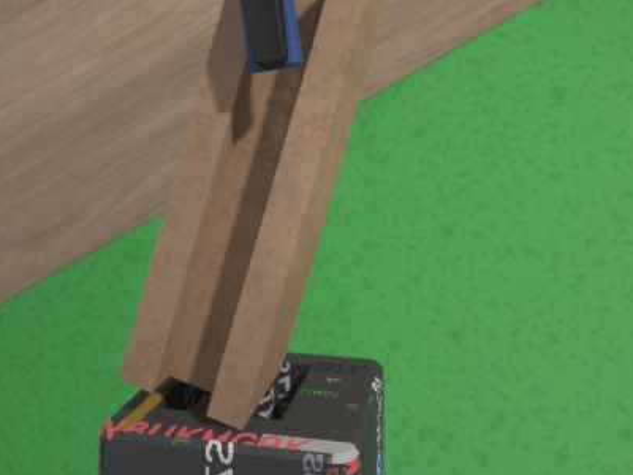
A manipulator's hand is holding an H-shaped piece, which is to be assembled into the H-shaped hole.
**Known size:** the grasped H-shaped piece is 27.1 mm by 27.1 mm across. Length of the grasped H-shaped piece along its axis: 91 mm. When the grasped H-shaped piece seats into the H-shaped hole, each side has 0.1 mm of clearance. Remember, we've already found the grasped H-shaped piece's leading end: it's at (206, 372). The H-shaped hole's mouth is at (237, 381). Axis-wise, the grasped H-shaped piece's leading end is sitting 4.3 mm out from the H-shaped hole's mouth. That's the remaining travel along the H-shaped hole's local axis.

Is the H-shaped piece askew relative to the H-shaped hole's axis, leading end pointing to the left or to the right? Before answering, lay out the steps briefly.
Leading end at (206, 372)
50 mm back along its center line: (269, 153)
If it were straight, that would be at (209, 141)
The difference has a component of 59.3 px to the right
At about 4.68 px/mm, that's 59.3 / 4.68 = 12.7 mm
Its tail end leans asin(12.7 / 50) = 15° that way, so its leading end points to the left
Answer: Left
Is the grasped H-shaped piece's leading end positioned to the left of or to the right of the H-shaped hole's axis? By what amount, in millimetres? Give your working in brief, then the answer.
Leading end at (206, 372), H-shaped hole at (237, 381)
Gap along the axis ≈ 4.3 mm
Pushed straight in, it lands at (206, 392)
Its miss has a component of 31.2 px to the left
Scale that way ≈ 4.62 px/mm
Offset = 31.2 / 4.62 = 6.8 mm
Answer: Left, 6.8 mm
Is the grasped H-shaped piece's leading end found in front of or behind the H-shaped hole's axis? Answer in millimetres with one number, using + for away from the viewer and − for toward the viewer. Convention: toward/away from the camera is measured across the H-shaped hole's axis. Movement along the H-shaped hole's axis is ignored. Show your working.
Leading end at (206, 372), H-shaped hole at (237, 381)
Gap along the axis ≈ 4.3 mm
Pushed straight in, it lands at (206, 392)
Its miss has a component of 9.2 px toward the viewer
Scale that way ≈ 2.06 px/mm
Offset = 9.2 / 2.06 = 4.5 mm
Answer: -4.5
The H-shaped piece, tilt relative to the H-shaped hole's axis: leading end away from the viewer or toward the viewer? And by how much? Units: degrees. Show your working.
If it were straight, the H-shaped piece would be seen about 67° from end-on
It's seen about 60° from end-on
Its tail end leans 67 - 60 = 7° toward the viewer, so its leading end points away from the viewer
Answer: Away, 7 degrees
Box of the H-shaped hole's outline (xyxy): [154, 352, 309, 416]
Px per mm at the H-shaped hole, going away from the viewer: 2.0
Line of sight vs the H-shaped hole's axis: 66 degrees
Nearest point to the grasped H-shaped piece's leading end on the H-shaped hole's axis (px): (237, 361)
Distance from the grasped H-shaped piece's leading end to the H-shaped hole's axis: 8.1 mm
